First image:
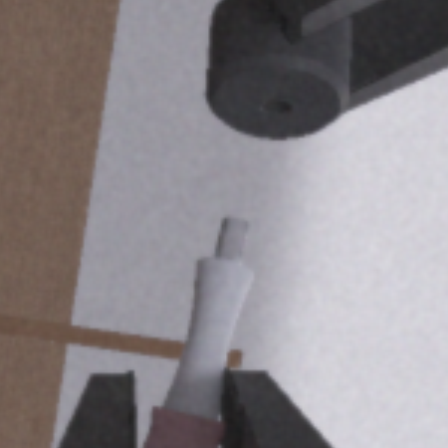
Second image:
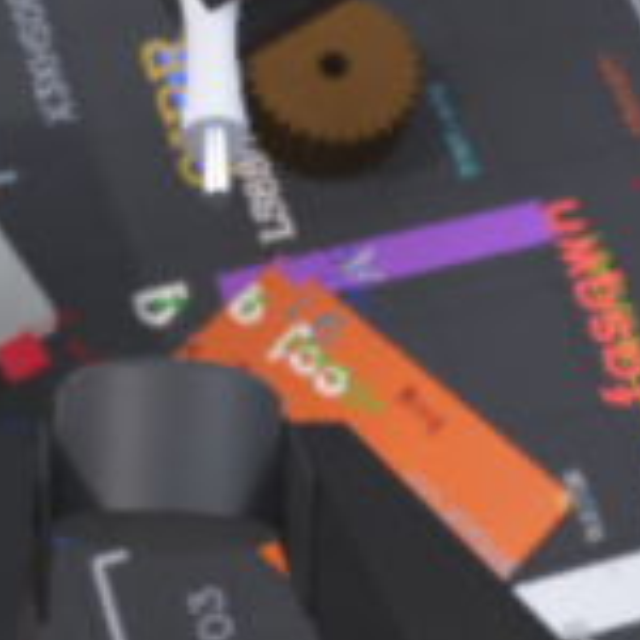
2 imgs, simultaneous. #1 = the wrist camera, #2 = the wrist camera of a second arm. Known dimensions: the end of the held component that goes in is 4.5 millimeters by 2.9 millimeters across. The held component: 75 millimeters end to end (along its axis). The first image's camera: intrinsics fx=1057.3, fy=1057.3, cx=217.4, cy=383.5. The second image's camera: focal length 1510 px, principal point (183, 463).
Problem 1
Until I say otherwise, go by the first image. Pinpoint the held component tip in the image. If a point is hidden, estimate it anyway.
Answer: (236, 221)
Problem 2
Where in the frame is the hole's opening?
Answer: (276, 107)
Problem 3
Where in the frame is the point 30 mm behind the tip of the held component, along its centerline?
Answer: (193, 401)
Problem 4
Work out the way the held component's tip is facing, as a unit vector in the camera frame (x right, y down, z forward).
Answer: [0.22, -0.94, 0.26]
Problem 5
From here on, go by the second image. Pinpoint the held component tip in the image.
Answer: (216, 198)
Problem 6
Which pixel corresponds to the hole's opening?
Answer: (165, 387)
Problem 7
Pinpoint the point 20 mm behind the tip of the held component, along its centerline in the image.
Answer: (211, 57)
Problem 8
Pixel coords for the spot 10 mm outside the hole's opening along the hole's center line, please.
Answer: (168, 299)
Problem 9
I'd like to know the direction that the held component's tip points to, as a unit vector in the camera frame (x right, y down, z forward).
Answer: [0.02, 0.92, -0.39]
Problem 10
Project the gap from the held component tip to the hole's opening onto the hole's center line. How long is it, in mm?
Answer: 24.5 mm
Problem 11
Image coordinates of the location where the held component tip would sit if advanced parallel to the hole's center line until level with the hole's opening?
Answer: (209, 403)
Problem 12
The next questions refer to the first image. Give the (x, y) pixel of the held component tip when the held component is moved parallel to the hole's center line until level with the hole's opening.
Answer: (243, 88)
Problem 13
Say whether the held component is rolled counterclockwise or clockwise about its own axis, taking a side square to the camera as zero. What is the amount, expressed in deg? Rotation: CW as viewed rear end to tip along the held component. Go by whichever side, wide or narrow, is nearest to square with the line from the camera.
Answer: Hard to tell from this view: somewhere between 27 deg clockwise and 19 deg counterclockwise. I'd look again from closer, or from another side.
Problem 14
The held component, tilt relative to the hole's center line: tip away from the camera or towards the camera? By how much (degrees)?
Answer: Towards, 3 deg
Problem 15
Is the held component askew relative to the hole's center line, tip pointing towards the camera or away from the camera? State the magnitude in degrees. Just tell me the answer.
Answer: Towards, 3 deg
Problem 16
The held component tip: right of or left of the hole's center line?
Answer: Left
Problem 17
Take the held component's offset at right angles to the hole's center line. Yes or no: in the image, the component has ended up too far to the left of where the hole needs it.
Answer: Yes
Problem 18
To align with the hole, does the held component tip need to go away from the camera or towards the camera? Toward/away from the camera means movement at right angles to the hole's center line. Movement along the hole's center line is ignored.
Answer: Away
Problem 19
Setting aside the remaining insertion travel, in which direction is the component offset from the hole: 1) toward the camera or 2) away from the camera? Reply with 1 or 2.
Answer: 1
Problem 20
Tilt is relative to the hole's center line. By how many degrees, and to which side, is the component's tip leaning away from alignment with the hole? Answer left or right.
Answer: 10 degrees, right
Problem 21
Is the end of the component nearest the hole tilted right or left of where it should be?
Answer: right
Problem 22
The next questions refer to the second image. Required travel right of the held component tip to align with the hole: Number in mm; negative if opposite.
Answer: -4.9
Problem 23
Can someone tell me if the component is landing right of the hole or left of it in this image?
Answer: It's landing right of it.
